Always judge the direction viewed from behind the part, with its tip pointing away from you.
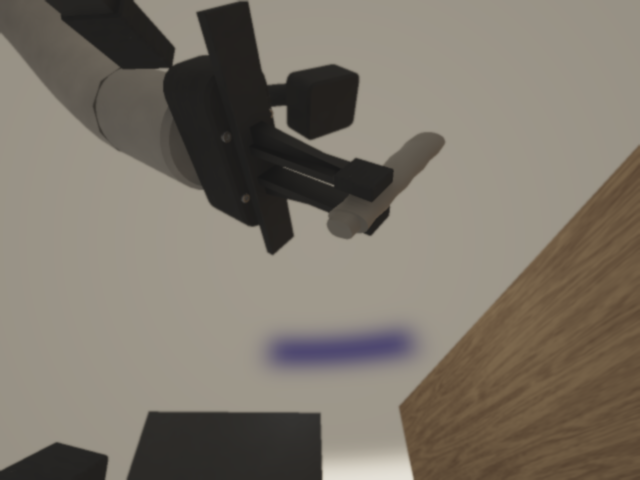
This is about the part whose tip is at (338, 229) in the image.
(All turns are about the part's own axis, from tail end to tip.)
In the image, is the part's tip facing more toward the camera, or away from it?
toward

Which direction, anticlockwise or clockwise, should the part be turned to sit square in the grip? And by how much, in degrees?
anticlockwise, 15°

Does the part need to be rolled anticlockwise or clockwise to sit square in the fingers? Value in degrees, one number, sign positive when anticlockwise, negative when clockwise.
15
